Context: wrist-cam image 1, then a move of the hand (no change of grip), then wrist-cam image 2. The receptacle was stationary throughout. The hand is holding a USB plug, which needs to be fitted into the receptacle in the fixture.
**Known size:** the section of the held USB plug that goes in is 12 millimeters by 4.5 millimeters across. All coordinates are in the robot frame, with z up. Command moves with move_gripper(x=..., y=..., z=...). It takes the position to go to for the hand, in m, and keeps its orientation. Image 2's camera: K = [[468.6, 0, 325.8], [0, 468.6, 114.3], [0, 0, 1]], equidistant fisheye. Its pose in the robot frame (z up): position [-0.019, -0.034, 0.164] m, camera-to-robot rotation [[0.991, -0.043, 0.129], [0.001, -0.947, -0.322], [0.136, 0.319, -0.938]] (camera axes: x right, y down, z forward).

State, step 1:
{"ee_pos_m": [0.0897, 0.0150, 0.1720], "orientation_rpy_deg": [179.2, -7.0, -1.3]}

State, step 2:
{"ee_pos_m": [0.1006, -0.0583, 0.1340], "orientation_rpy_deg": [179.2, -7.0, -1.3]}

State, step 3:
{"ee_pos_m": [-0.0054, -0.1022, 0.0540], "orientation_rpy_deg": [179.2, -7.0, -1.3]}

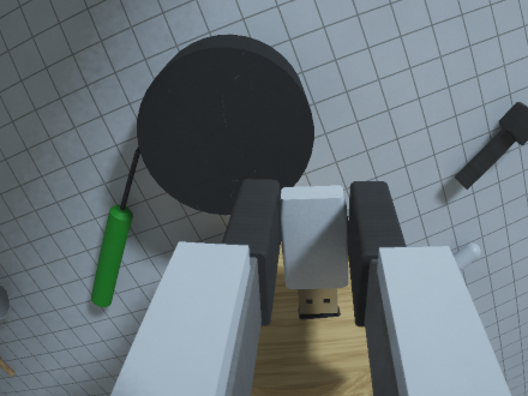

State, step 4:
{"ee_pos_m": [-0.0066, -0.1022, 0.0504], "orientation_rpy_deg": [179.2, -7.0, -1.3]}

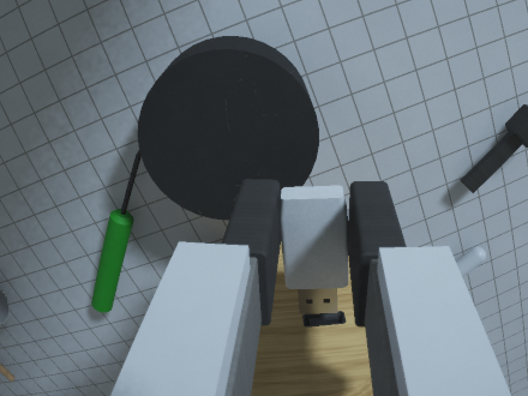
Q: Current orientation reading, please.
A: [179.2, -7.0, -1.3]
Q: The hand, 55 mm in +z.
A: move_gripper(x=-0.0066, y=-0.1022, z=0.1054)
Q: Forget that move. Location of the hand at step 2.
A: [0.1006, -0.0583, 0.1340]
